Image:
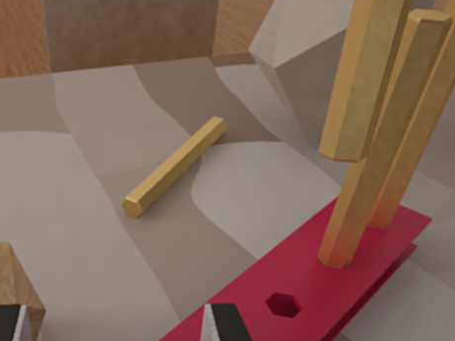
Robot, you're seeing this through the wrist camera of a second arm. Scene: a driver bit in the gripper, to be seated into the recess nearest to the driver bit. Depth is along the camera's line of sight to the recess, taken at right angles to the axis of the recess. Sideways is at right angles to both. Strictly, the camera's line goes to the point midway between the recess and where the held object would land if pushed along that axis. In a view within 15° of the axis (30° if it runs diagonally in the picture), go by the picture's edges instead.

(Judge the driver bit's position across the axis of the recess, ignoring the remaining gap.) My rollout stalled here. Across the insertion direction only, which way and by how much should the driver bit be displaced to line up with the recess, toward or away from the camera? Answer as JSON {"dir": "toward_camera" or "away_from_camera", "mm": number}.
{"dir": "away_from_camera", "mm": 0.7}
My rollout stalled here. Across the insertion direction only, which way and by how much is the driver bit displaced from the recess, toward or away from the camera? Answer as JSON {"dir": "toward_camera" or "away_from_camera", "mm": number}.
{"dir": "toward_camera", "mm": 0.7}
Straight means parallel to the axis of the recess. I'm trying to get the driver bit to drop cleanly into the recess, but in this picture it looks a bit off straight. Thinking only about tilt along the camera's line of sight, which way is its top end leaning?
Away from the camera
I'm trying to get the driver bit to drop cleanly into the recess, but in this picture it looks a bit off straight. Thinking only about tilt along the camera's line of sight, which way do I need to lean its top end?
Toward the camera
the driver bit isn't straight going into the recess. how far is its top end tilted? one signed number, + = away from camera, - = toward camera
+13°
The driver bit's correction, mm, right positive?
-1.7 mm
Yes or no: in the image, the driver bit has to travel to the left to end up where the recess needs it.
Yes
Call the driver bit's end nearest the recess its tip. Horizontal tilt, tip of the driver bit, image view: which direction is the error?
Right
